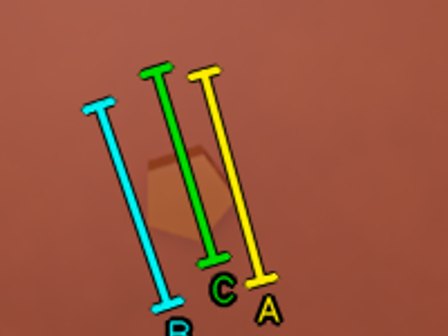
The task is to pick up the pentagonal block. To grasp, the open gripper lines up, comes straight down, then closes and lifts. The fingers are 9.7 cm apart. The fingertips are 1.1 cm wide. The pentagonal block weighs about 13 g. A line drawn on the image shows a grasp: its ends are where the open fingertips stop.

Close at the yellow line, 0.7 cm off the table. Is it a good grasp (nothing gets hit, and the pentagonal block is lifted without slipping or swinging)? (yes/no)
no
